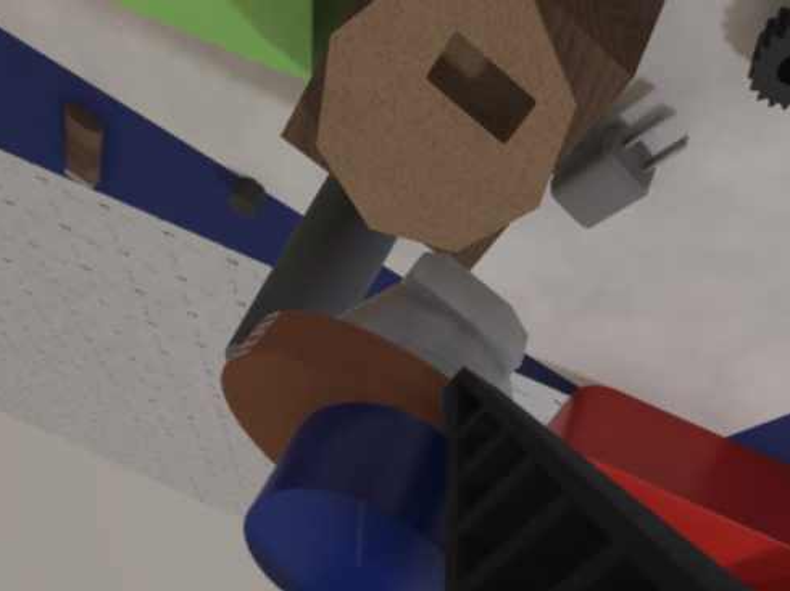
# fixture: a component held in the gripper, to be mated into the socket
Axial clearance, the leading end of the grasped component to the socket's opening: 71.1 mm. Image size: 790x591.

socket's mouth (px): [481, 90]
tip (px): [468, 293]
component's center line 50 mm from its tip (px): [405, 445]
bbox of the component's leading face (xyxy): [424, 252, 512, 331]
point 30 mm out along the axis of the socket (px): [476, 119]
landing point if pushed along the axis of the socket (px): [482, 181]
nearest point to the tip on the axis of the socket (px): [465, 176]
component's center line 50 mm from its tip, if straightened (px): [450, 441]

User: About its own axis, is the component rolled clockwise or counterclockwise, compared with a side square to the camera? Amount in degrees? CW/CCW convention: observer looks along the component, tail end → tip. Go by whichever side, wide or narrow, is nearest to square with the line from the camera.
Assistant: clockwise, 18°

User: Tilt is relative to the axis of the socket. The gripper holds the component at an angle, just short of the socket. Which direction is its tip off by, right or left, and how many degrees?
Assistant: Right, 8 degrees

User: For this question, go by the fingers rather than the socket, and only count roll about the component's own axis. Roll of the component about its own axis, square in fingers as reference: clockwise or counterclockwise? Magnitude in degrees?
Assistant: clockwise, 1°

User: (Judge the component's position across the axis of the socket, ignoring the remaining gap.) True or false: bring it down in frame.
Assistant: False

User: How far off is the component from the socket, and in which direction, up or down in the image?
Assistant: 23.4 mm down

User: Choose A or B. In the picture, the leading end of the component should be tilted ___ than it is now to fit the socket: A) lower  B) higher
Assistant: A
